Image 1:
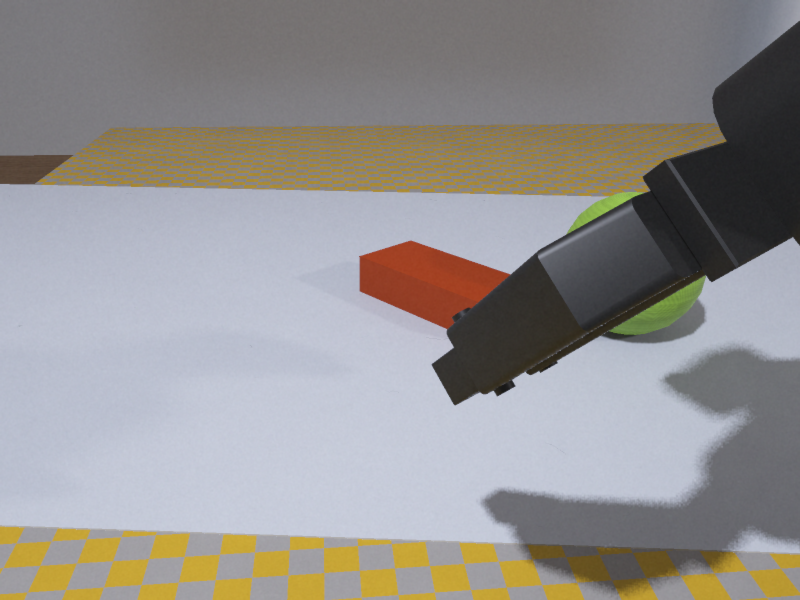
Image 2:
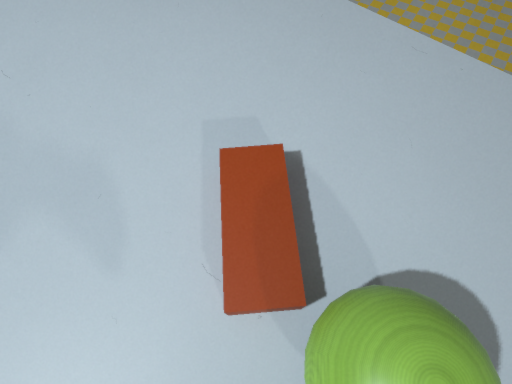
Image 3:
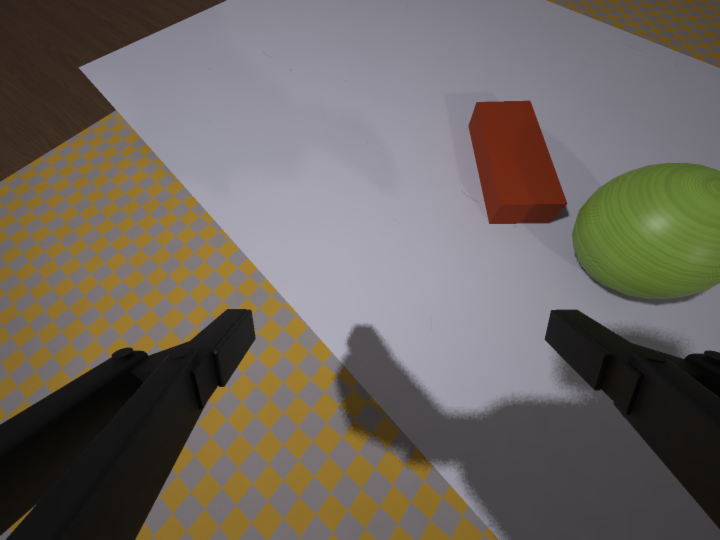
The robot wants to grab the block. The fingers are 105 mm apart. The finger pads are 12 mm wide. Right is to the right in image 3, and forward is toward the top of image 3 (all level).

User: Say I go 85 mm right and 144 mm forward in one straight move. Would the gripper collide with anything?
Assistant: No
